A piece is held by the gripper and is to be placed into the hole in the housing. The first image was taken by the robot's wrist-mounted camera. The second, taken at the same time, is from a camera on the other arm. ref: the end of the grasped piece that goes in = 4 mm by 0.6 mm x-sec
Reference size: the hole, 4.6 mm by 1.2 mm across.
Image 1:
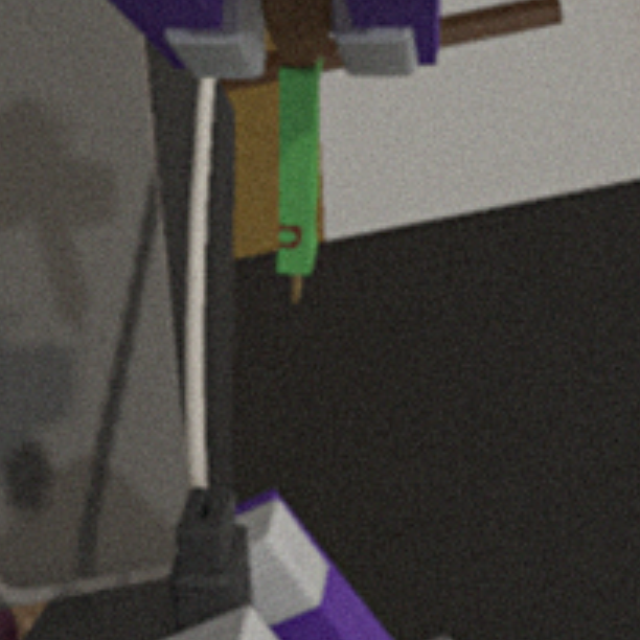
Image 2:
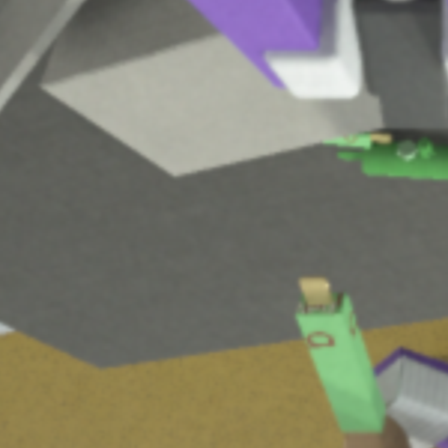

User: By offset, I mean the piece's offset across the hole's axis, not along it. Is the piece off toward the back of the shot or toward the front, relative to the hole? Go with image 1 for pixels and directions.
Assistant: Toward the back
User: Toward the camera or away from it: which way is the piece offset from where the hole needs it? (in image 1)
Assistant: Away
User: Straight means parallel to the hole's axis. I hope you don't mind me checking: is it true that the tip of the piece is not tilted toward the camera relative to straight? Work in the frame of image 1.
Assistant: Yes
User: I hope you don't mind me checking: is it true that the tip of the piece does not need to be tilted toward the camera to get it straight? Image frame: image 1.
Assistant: No
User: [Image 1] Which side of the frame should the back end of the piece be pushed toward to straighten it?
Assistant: Left
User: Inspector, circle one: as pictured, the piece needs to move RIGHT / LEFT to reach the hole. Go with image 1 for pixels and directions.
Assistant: Left
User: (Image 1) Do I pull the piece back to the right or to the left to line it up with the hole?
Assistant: left
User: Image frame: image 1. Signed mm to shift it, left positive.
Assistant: 15.0 mm
